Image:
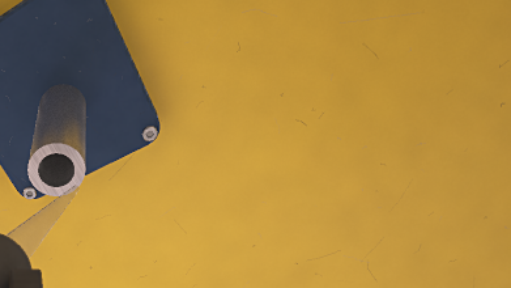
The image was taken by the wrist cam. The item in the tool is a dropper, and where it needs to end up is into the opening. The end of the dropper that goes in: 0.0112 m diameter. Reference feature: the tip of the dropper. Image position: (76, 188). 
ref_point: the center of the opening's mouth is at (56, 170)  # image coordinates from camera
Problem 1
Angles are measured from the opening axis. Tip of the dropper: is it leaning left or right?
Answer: Right.
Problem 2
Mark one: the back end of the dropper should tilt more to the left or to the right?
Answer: right
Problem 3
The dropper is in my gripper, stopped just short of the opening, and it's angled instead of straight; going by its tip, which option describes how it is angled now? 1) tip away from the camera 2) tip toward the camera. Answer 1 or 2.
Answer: 1
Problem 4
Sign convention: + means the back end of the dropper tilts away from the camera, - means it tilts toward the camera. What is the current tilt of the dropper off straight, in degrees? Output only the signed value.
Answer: -3
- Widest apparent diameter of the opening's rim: 37 px
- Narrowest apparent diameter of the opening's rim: 33 px
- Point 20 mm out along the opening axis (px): (53, 198)
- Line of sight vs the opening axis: 27 degrees
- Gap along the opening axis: 12.1 mm
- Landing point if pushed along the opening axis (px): (77, 171)
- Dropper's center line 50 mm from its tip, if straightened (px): (73, 277)
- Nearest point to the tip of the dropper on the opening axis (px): (54, 186)
